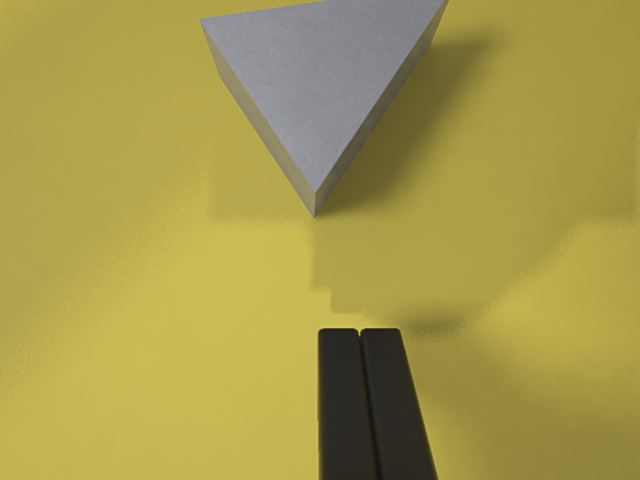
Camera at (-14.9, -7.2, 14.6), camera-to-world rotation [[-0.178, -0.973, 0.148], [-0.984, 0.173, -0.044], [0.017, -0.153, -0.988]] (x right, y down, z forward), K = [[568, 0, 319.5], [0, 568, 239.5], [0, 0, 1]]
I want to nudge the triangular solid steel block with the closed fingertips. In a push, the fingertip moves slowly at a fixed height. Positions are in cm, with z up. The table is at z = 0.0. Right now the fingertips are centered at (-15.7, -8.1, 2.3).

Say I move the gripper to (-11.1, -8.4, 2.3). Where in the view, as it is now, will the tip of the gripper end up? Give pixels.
(332, 148)

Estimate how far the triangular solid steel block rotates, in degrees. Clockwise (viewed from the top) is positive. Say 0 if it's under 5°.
8

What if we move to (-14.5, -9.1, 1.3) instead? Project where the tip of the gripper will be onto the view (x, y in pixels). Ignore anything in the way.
(387, 297)

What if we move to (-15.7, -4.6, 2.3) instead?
(195, 389)

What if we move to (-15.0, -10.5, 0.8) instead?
(444, 307)

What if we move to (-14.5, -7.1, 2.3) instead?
(301, 312)

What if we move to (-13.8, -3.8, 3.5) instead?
(125, 301)
